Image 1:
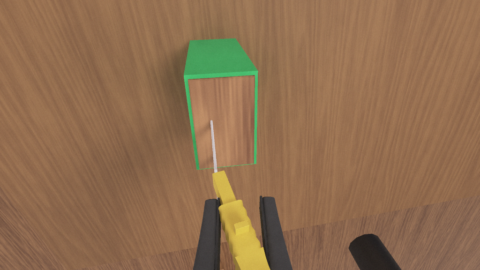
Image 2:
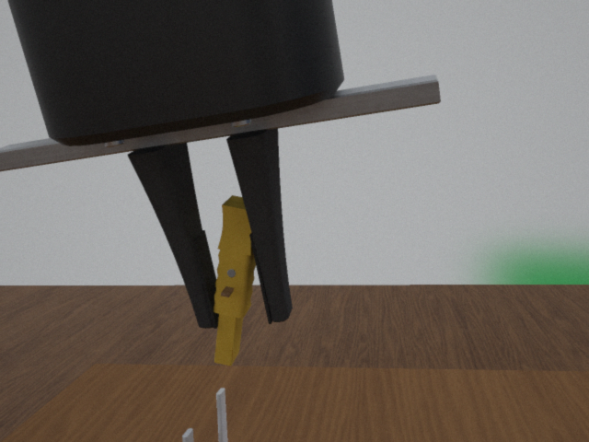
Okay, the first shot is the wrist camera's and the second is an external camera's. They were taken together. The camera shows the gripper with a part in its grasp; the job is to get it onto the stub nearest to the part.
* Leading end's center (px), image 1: (218, 178)
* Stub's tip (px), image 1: (216, 173)
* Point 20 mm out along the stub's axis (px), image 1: (218, 203)
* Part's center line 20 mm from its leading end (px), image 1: (232, 214)
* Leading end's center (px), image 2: (226, 357)
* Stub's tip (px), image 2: (220, 391)
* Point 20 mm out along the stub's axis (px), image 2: (217, 329)
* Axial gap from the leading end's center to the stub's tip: 9.3 mm
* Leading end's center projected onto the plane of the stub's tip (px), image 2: (228, 385)
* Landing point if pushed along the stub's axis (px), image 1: (217, 165)

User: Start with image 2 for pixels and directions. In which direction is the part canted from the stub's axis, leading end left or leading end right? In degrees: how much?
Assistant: Left, 8°

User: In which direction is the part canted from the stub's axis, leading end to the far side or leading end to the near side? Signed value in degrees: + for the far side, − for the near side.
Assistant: 13

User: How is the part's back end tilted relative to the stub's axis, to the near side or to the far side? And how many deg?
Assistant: Near side, 13°

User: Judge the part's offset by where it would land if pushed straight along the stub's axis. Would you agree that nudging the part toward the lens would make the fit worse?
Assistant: No

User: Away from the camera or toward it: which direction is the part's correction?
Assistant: Toward the camera.

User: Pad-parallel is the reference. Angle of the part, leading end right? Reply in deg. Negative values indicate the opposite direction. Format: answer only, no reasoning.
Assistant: -18

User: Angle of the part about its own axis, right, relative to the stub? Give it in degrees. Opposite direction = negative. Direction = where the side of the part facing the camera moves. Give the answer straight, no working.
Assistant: 1
